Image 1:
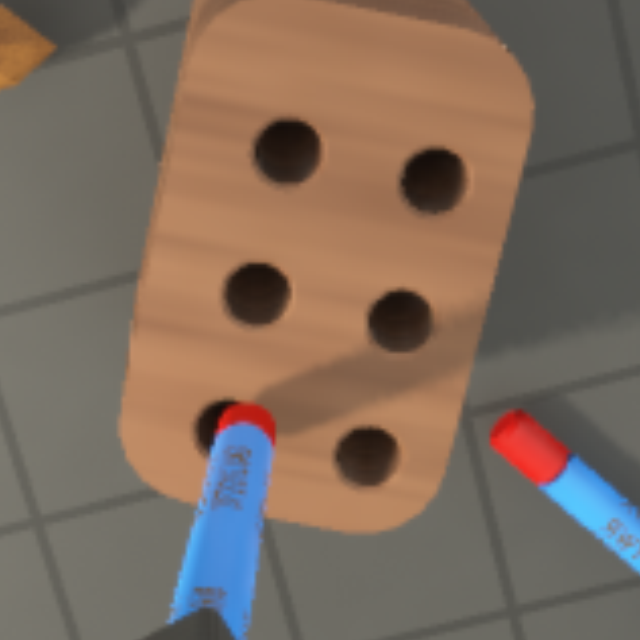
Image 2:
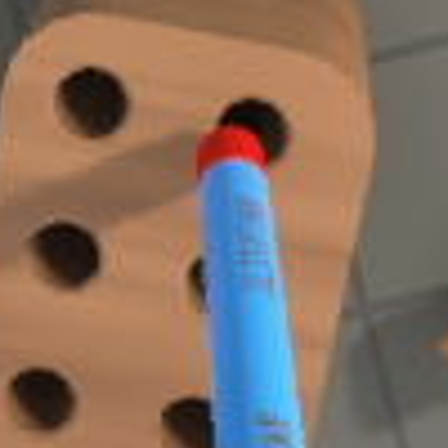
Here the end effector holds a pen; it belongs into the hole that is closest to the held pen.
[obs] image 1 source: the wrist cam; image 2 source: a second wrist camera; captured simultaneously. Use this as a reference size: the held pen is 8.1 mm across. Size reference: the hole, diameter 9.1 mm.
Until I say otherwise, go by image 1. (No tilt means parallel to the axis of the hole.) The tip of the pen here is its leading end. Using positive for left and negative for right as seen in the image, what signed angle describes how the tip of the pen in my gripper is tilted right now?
-4°
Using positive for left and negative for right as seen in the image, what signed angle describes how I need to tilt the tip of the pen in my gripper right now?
4°
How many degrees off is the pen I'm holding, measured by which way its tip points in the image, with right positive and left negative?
4°
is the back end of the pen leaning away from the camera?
no
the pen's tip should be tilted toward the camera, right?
yes
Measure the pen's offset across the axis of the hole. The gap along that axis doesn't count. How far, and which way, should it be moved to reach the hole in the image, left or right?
3 mm left
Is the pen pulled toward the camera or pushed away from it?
pulled
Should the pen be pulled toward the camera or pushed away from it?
pushed
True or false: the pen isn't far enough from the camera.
True
